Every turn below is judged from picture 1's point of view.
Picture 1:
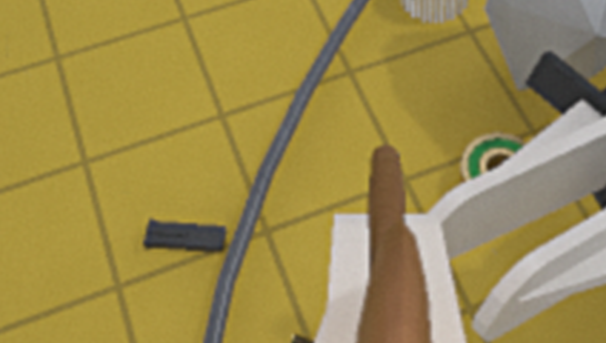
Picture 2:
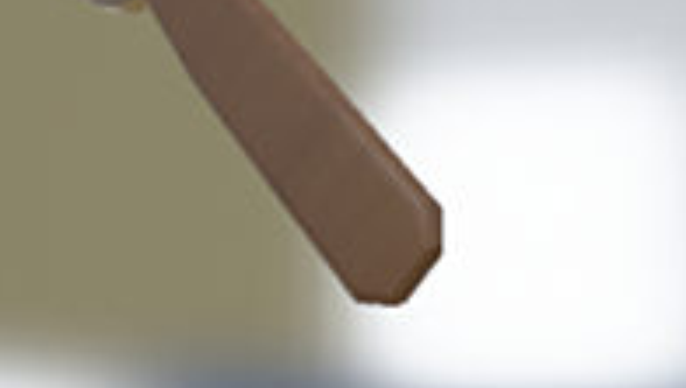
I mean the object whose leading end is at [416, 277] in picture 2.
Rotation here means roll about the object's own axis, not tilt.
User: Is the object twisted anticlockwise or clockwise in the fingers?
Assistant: clockwise
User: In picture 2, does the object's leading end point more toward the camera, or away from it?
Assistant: toward
